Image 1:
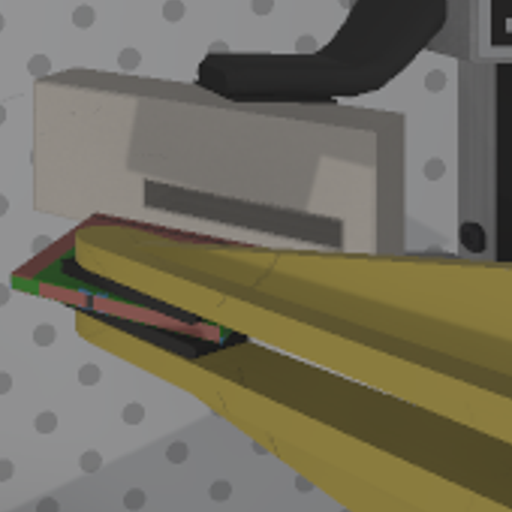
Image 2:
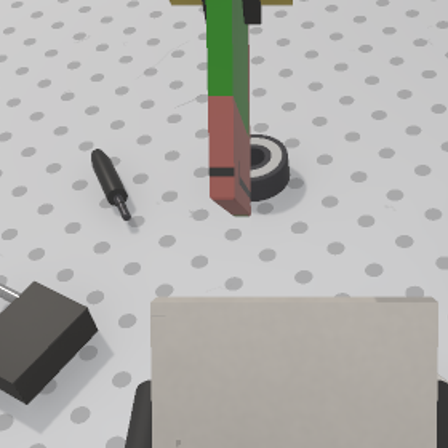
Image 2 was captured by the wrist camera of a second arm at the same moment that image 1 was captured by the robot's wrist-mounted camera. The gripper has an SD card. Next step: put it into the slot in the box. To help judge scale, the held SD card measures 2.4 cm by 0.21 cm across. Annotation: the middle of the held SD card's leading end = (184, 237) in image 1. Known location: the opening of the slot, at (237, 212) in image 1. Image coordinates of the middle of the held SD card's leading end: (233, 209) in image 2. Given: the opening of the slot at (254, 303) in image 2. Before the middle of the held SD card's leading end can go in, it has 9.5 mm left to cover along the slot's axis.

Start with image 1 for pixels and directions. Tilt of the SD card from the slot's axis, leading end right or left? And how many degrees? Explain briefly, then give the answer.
Leading end at (184, 237)
30 mm back along its center line: (115, 301)
If it were straight, that would be at (93, 295)
The difference has a component of 22.6 px right
At about 8.65 px/mm, that's 22.6 / 8.65 = 2.6 mm
Its rear end leans asin(2.6 / 30) = 5° that way, so its leading end points left
Answer: Left, 5 degrees

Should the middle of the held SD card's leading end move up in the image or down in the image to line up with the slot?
Up

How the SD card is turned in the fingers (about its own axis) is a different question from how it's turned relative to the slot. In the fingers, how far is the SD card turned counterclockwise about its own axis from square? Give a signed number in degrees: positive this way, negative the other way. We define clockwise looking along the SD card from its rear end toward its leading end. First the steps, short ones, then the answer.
Across its leading end, its midline runs from (96, 219) to (283, 257)
Square in the fingers, that would run from (96, 219) to (283, 257)
So it's rolled about 0°
Answer: 0

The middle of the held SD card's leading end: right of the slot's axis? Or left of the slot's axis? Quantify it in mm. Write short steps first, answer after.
Leading end at (184, 237), slot at (237, 212)
Gap along the axis ≈ 9.5 mm
Pushed straight in, it lands at (209, 222)
Its miss has a component of 28.5 px left
Scale that way ≈ 7.66 px/mm
Offset = 28.5 / 7.66 = 3.7 mm
Answer: Left, 3.7 mm
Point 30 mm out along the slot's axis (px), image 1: (155, 265)
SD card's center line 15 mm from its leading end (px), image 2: (231, 51)
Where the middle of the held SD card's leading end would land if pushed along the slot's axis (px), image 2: (234, 304)
